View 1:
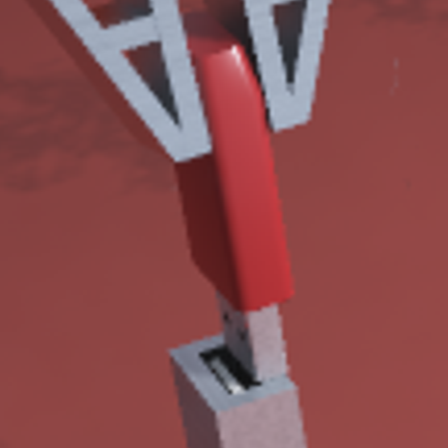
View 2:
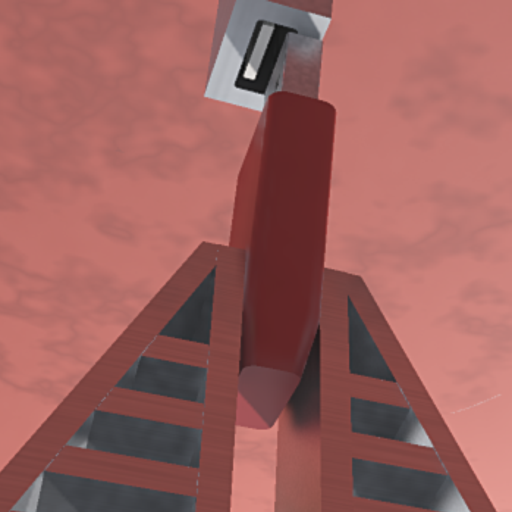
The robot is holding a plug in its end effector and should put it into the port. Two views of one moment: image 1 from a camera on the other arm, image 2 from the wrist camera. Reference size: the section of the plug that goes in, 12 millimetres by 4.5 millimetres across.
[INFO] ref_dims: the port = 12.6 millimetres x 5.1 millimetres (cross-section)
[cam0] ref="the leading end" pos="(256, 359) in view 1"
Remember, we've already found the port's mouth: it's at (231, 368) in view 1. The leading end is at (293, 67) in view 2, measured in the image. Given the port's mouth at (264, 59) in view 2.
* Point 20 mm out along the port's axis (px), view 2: (248, 189)
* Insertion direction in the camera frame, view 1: [0.14, 0.79, 0.59]
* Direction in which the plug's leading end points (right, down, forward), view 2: [0.07, -0.87, 0.50]
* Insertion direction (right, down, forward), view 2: [0.07, -0.87, 0.50]
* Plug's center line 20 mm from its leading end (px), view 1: (233, 225)
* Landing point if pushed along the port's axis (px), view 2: (293, 67)

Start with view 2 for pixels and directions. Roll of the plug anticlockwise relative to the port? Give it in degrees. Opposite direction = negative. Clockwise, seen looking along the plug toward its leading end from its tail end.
+1
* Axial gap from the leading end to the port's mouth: 0.2 mm
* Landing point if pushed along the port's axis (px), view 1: (256, 360)

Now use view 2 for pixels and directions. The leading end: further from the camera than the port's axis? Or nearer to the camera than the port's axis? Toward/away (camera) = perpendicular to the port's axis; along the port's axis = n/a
Further
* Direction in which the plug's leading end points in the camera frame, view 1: [0.14, 0.79, 0.59]
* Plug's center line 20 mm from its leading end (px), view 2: (279, 197)
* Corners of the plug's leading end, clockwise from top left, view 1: (224, 345), (255, 334), (289, 373), (257, 384)
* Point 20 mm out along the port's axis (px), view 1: (206, 234)

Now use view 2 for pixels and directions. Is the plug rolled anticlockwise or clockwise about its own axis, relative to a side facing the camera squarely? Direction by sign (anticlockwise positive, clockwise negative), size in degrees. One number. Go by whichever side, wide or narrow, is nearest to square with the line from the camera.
-11
